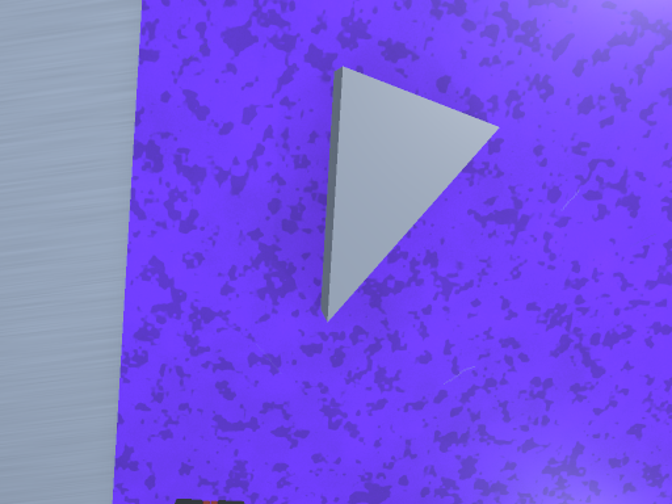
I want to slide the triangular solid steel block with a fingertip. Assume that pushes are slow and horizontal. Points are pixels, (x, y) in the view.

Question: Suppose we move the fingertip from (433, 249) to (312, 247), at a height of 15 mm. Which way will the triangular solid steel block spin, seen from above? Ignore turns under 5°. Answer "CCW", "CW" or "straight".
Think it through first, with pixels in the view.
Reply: In the view, it goes mostly left.
The center of mass is at (382, 175).
The push's line passes below the center of mass.
Pushing left, below the center of mass, turns it clockwise.
Answer: CW
